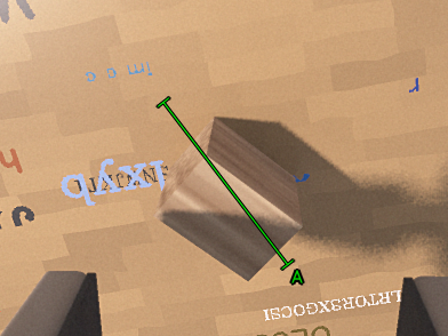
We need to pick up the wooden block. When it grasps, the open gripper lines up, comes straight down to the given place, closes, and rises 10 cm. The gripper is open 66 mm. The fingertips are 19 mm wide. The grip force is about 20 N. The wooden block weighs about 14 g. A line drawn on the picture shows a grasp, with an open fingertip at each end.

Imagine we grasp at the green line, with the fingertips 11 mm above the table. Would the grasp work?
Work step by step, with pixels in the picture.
Open fingertips: (163, 102) and (287, 264)
Way in: clear.
The fingers overlap it by 19 mm from their tips.
Width at the pads: 37 mm
Once gripped, the pads press on it head-on.
Weight: about 14 g
Center of mass: (230, 195), 0 mm horizontally from the middle of where it's gripped
The pads can hold that.
Answer: Yes.
